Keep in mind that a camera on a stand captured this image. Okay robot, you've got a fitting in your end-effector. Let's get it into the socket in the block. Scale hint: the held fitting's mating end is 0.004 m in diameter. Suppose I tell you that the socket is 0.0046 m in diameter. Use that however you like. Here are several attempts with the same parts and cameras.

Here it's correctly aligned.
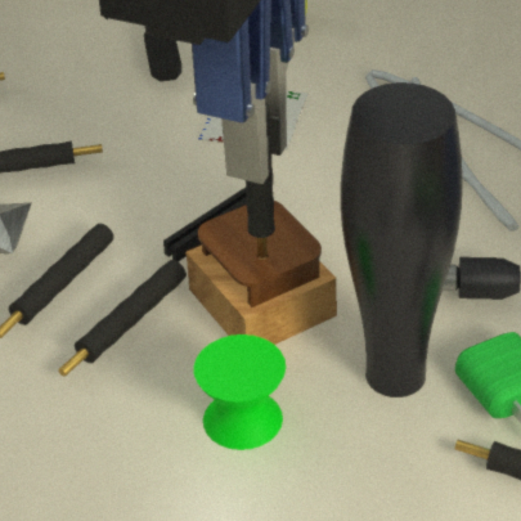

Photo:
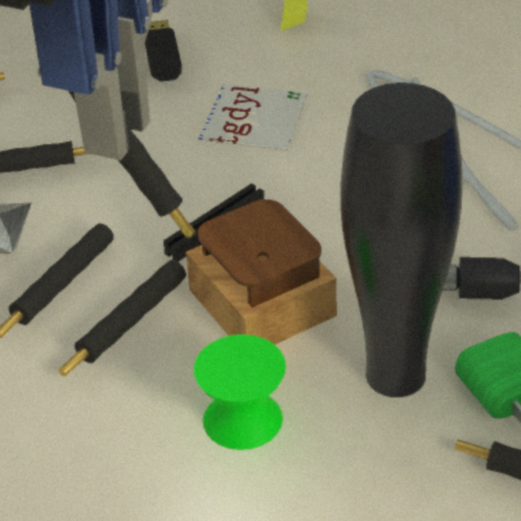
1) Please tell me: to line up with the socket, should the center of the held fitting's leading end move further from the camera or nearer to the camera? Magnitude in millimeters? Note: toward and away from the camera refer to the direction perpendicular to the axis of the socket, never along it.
further, 18.4 mm
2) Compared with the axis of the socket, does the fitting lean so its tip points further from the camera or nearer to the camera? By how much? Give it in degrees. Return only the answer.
nearer, 16 deg

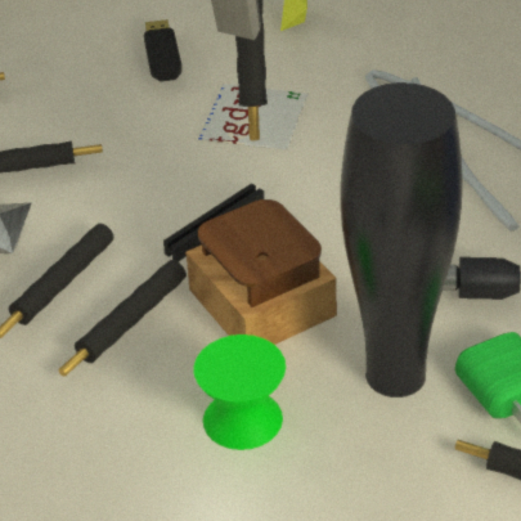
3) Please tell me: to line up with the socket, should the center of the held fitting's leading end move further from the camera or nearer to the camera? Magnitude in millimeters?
further, 0.2 mm
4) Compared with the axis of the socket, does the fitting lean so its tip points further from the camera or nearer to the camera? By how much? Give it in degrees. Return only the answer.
nearer, 28 deg
